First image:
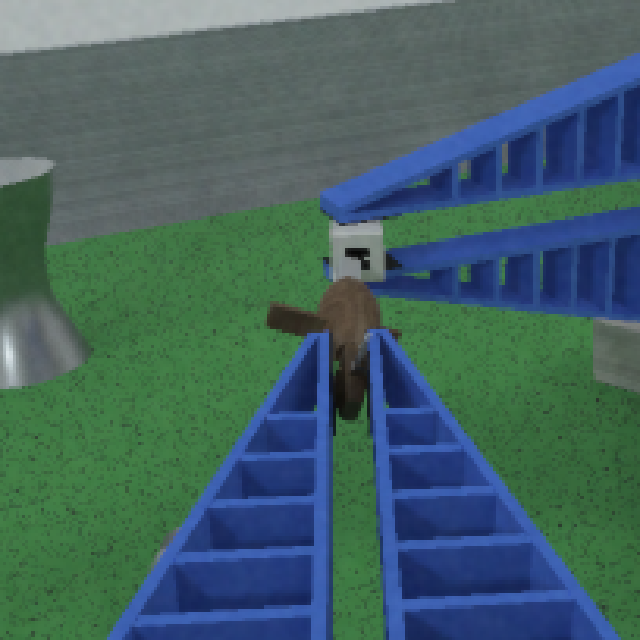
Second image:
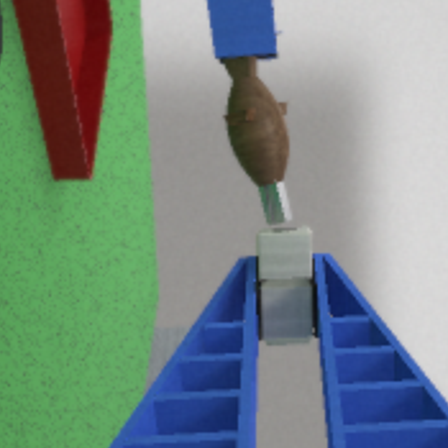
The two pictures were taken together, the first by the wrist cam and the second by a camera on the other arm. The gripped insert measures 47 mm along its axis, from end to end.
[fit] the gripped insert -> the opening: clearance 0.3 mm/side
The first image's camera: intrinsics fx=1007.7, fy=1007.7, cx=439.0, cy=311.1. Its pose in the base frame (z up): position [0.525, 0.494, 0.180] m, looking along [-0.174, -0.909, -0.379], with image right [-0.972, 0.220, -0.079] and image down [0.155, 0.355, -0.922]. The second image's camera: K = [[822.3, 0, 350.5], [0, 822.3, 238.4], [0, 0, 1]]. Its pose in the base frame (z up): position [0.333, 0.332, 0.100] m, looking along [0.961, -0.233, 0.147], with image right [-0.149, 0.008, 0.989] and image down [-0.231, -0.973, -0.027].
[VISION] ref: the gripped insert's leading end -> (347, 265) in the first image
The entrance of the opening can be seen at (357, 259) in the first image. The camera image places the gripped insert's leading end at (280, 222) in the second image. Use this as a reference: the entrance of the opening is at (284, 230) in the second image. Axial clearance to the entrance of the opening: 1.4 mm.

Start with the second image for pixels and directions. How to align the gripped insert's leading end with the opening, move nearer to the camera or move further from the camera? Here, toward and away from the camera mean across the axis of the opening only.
Nearer

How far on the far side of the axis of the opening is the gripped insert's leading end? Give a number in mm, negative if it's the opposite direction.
2.2

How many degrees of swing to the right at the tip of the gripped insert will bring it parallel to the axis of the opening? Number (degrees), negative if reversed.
-11.7

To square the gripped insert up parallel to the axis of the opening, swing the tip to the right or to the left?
Left

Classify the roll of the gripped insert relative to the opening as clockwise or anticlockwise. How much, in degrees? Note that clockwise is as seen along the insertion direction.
Unclear from this view: probably between 26.0 deg clockwise and 11.0 deg anticlockwise. I'd look again from closer, or from another side.

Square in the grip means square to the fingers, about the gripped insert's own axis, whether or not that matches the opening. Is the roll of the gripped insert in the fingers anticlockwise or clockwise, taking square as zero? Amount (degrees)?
Hard to tell from this view: somewhere between 27.0 deg clockwise and 9.0 deg anticlockwise. I'd look again from closer, or from another side.

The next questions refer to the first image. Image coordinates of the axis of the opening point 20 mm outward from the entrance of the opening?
(359, 294)

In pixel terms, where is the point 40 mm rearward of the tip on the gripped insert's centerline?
(350, 385)

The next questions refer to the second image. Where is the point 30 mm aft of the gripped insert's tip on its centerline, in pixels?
(246, 84)

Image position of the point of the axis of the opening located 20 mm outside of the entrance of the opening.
(281, 135)

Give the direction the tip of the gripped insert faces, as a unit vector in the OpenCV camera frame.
[0.23, 0.97, 0.12]

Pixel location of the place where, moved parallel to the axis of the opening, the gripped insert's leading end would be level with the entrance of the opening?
(280, 229)

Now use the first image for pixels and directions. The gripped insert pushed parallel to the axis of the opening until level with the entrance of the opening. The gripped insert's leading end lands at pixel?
(347, 263)

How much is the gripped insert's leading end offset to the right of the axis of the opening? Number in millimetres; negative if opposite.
-2.2

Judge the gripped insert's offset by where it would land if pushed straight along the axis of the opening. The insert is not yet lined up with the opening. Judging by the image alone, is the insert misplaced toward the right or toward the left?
Toward the left

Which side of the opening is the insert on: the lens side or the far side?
the far side

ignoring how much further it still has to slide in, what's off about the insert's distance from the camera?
it's too far
